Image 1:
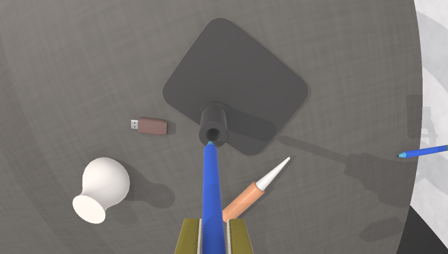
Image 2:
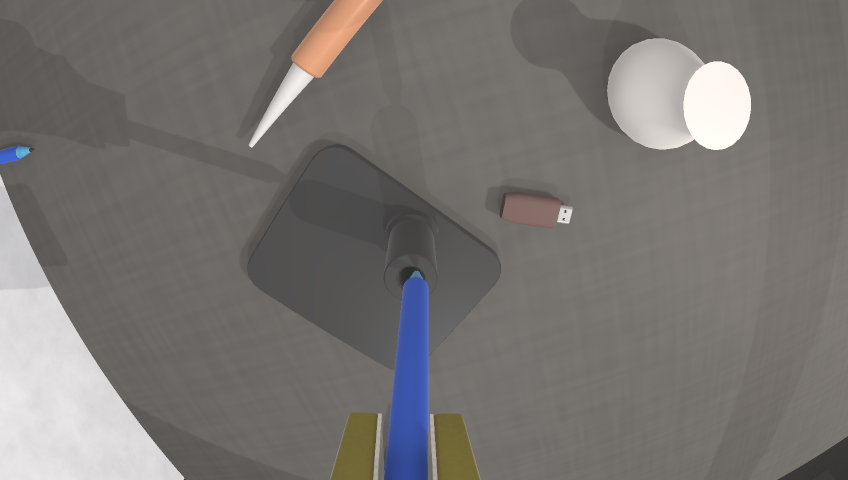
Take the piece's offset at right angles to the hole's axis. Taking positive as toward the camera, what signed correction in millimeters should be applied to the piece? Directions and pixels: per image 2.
-3.6 mm
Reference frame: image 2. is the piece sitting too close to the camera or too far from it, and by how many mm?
too close to the camera, 3.6 mm
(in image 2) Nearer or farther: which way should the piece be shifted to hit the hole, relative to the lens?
Farther
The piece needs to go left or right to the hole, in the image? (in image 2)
Left
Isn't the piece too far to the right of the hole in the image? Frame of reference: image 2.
Yes
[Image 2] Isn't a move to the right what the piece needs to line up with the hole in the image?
No
